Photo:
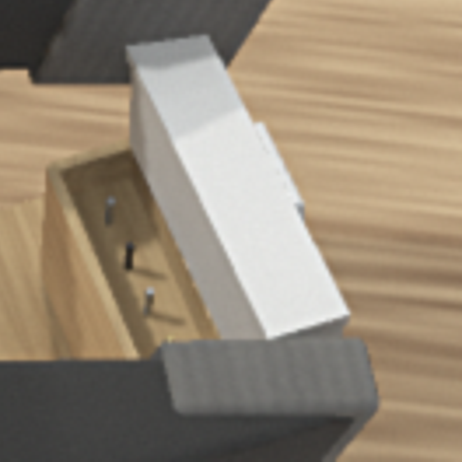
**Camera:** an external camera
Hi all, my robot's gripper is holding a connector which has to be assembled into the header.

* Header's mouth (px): (161, 308)
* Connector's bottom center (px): (229, 270)
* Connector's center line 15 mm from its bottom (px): (233, 189)
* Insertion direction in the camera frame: [0.03, 0.61, 0.79]
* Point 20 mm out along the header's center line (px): (171, 220)
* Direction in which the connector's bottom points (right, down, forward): [0.06, 0.71, 0.70]
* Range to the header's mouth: 40.2 cm
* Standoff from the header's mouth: 2.7 mm
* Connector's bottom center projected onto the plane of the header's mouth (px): (228, 281)
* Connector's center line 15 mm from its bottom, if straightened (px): (239, 204)
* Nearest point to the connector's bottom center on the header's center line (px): (162, 296)
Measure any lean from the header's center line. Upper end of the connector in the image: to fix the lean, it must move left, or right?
right
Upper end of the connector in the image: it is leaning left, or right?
left
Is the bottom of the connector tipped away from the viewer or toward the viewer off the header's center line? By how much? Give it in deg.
Toward, 6.8 degrees
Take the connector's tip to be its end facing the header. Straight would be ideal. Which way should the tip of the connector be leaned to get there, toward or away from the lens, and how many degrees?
Away from the lens, 6.8°
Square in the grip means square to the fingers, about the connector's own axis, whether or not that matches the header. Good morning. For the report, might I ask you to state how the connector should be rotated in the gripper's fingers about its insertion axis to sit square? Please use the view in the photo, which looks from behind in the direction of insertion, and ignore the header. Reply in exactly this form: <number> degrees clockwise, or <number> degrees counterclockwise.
9.8 degrees clockwise
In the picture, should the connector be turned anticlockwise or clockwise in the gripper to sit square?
clockwise
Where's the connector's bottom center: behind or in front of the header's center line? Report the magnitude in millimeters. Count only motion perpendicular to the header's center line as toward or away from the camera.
Behind, 4.5 mm
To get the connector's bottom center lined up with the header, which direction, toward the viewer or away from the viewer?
Toward
